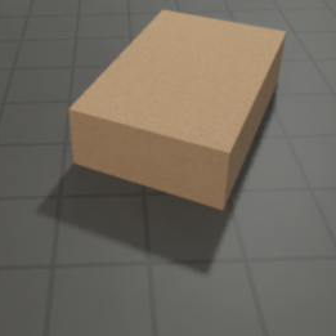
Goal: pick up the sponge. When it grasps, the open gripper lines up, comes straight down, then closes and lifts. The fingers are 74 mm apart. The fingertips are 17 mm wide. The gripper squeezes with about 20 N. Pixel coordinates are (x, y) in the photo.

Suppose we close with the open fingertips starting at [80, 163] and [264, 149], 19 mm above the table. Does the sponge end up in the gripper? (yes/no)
no
